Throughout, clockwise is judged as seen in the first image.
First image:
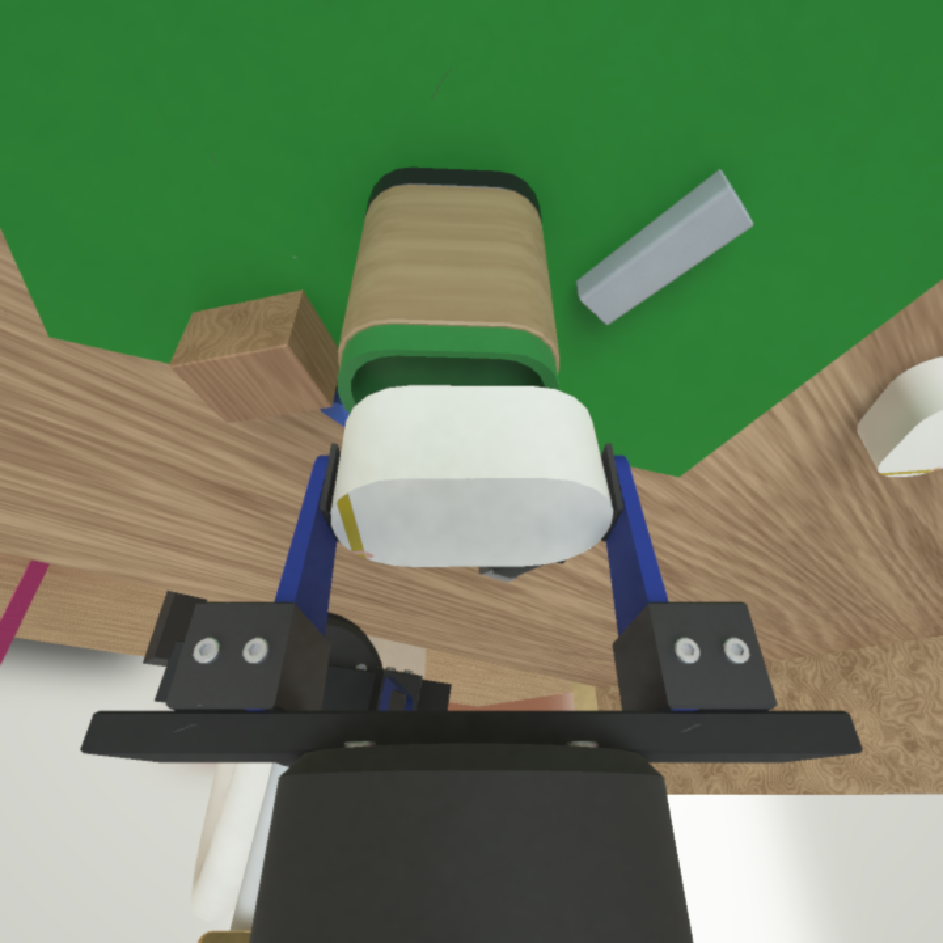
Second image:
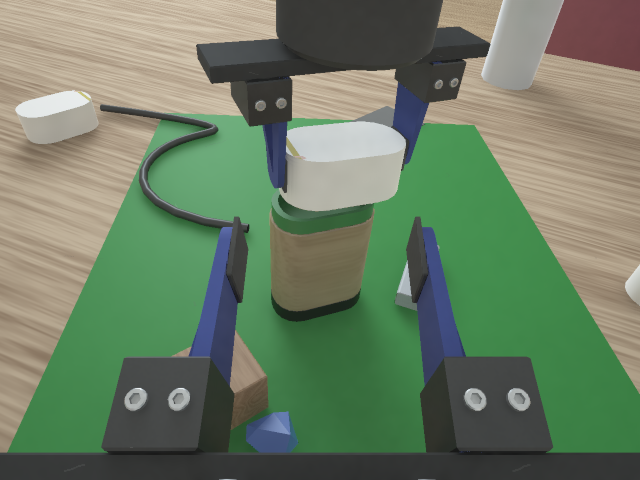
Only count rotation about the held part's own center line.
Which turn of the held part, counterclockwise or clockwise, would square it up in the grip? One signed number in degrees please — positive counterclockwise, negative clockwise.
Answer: 2
